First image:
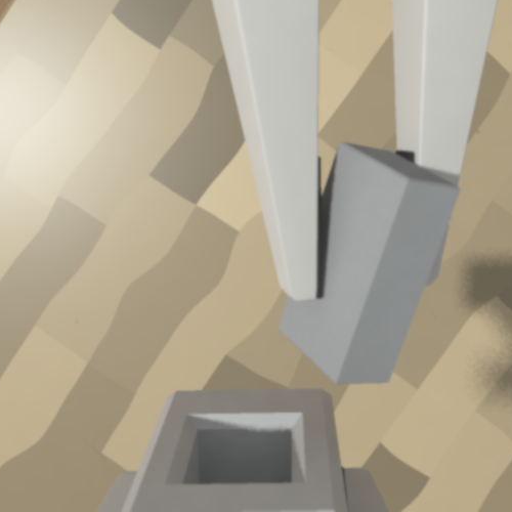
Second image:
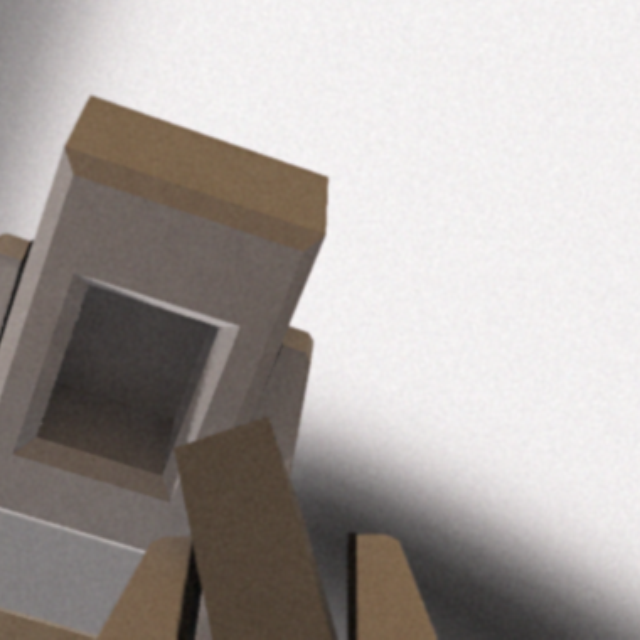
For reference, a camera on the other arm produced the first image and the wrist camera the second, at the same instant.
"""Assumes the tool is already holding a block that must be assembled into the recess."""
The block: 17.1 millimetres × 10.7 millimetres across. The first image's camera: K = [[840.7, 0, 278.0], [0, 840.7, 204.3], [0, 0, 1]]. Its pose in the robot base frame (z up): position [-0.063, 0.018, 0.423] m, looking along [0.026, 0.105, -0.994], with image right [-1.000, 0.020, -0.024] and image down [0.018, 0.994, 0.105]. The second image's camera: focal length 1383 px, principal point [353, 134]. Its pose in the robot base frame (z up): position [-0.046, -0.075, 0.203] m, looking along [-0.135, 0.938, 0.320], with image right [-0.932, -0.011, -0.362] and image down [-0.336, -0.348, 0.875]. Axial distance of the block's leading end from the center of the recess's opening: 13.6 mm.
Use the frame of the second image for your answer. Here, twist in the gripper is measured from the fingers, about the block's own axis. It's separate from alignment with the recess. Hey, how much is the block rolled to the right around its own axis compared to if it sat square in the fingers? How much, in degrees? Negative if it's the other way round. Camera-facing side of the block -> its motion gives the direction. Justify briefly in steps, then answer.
Across its tip, its midline runs from [193, 494] to [285, 463]
Square in the fingers, that would run from [192, 488] to [286, 469]
So it's rolled about 11° to the left
=> -11
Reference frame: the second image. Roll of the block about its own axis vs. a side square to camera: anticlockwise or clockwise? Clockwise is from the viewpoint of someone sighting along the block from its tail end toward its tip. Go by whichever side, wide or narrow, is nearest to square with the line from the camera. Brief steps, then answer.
Across its tip, its midline runs from [193, 494] to [285, 463]
Square to the camera, that would run from [192, 492] to [285, 466]
So it's rolled about 5° anticlockwise
=> Anticlockwise
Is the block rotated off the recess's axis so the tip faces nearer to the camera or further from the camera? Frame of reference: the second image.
Nearer
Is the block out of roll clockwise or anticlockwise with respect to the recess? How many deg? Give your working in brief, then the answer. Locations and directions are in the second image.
Across its tip, its midline runs from [193, 494] to [285, 463]
Matched to the recess, that would run from [194, 475] to [283, 482]
So it's rolled about 34° anticlockwise
=> 34° anticlockwise
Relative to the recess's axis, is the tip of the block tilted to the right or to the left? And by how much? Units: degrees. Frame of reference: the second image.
17° left
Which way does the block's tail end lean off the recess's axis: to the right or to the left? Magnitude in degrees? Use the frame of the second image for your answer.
17° right
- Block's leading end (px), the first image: [331, 356]
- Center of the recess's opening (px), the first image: [240, 445]
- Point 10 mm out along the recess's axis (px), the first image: [238, 385]
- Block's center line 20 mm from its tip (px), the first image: [371, 243]
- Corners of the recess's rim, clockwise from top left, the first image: [196, 418], [291, 417], [291, 476], [180, 478]
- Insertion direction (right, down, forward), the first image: [0.02, 0.99, 0.13]
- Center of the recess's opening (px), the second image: [123, 391]
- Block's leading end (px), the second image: [239, 479]
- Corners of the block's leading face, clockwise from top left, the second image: [173, 445], [267, 414], [301, 510], [212, 540]
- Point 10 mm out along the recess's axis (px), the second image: [110, 439]
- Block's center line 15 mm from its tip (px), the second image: [266, 588]
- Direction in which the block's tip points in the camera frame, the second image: [-0.25, -0.56, 0.79]
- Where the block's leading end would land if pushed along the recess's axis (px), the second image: [247, 411]
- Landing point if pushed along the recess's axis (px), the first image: [332, 437]
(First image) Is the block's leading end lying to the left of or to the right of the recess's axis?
Right
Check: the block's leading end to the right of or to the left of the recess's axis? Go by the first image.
Right
